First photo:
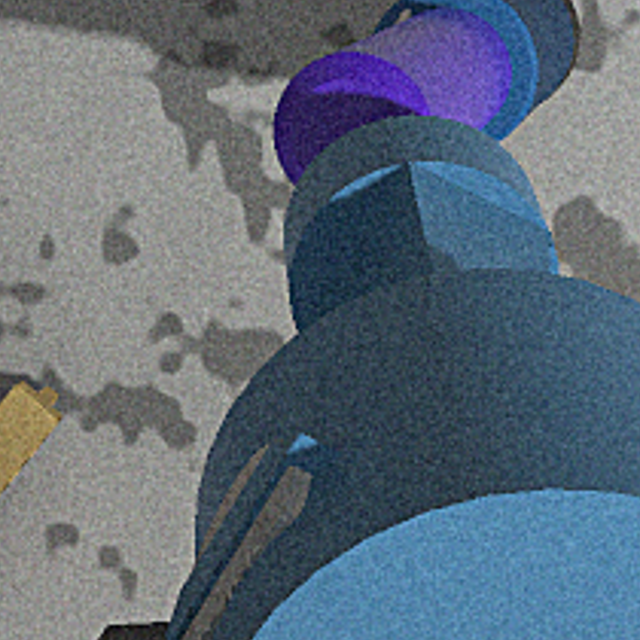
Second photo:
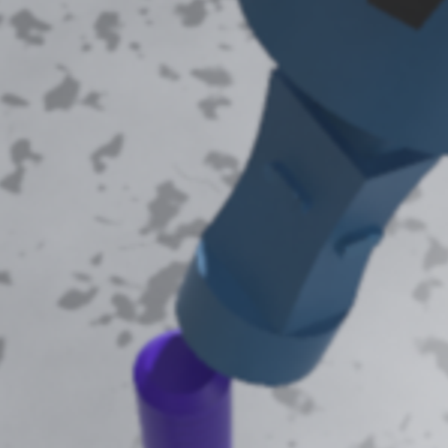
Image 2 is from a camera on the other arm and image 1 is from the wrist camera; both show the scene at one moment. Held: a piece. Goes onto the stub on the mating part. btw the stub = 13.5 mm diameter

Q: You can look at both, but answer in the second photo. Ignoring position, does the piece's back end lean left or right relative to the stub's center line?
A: right
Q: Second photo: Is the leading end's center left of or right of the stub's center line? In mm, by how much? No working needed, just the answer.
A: right, 9.0 mm
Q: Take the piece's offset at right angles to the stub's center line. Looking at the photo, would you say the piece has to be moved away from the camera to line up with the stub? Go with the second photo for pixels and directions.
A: No
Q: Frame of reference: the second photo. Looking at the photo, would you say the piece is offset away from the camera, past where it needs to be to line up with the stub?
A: Yes
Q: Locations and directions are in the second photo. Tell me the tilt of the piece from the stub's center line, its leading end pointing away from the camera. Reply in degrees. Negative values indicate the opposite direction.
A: -7
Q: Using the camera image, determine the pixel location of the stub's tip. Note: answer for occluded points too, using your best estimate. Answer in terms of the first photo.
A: (347, 135)
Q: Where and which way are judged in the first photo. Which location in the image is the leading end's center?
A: (411, 233)
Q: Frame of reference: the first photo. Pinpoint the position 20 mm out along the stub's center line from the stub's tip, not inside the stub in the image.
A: (296, 168)
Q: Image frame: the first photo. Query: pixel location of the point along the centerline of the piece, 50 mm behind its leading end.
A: (493, 577)
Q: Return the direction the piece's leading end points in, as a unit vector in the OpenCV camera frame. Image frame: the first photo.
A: [0.01, -0.33, 0.94]
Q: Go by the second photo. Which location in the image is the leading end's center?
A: (249, 324)
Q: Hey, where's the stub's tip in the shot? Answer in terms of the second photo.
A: (181, 363)
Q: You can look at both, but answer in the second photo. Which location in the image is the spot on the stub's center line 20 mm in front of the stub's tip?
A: (174, 268)
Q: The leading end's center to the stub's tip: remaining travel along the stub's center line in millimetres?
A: 4.6 mm
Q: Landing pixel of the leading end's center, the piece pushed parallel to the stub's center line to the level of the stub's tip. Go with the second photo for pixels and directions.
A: (249, 345)
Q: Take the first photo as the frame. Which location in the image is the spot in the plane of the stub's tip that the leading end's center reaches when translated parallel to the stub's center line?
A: (420, 224)
